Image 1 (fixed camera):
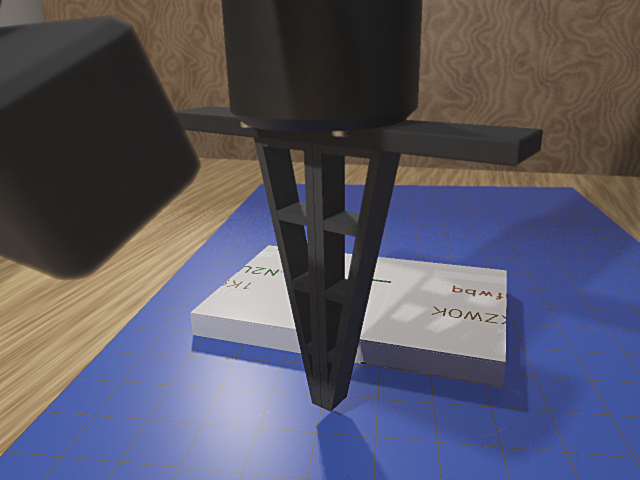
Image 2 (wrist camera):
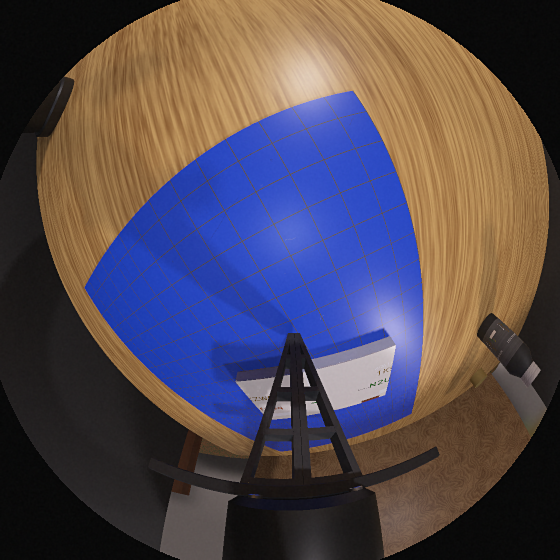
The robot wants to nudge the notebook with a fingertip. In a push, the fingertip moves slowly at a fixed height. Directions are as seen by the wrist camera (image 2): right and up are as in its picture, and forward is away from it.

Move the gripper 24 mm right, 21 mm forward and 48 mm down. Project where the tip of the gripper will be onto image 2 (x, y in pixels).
(316, 377)

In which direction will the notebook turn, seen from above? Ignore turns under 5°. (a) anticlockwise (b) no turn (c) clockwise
b

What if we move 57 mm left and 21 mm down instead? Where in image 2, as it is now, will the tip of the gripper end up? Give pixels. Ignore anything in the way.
(220, 361)

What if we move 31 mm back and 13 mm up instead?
(297, 332)

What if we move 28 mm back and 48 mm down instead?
(294, 412)

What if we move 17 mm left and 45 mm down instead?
(271, 389)
